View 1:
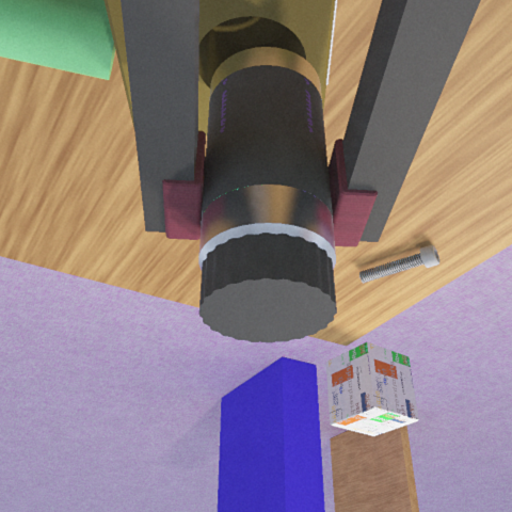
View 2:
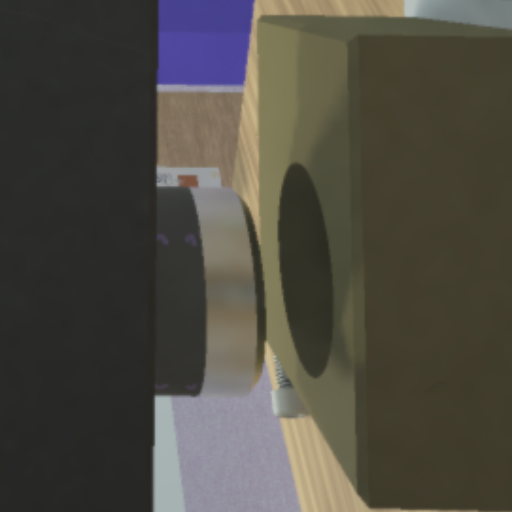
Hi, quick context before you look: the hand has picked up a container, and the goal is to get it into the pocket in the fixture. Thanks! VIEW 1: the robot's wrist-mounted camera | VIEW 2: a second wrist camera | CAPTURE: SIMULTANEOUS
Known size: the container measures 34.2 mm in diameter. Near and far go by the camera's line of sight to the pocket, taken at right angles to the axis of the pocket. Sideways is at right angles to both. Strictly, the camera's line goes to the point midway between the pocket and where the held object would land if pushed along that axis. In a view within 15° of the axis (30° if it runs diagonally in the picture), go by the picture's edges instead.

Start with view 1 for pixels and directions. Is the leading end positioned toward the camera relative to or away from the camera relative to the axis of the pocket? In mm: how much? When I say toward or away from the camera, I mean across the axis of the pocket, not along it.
1.4 mm away
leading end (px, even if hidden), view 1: (265, 86)
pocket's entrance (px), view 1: (251, 62)
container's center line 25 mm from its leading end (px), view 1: (266, 146)
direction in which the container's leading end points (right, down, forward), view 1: [-0.01, -0.79, 0.61]
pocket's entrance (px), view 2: (302, 265)
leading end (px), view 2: (246, 288)
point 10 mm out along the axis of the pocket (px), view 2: (246, 264)
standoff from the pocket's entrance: 9.8 mm
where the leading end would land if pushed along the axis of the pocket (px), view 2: (301, 289)
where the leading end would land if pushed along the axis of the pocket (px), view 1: (265, 66)
